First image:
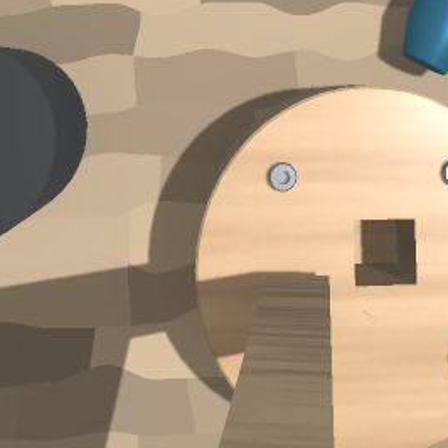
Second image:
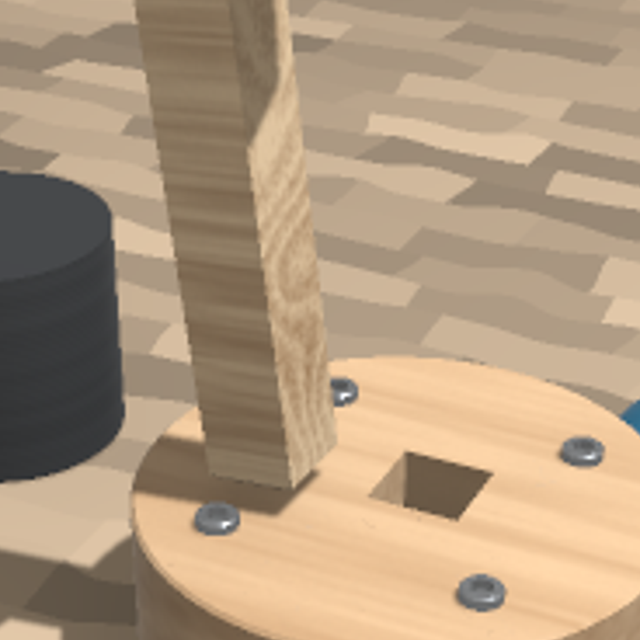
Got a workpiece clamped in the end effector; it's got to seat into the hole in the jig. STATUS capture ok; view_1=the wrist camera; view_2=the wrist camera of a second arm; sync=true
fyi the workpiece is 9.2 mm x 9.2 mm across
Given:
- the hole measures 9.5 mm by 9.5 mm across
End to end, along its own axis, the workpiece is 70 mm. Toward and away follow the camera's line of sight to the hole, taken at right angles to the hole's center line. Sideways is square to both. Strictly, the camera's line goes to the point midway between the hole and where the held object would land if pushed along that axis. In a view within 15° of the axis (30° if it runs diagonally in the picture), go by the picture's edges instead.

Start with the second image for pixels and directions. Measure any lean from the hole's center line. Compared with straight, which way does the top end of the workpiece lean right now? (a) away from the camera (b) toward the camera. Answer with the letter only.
a

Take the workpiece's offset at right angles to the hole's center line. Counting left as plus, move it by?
-15.3 mm

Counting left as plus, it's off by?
15.3 mm

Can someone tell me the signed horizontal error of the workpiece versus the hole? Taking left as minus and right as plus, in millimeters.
-15.3 mm

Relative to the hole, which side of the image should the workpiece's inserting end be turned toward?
Left
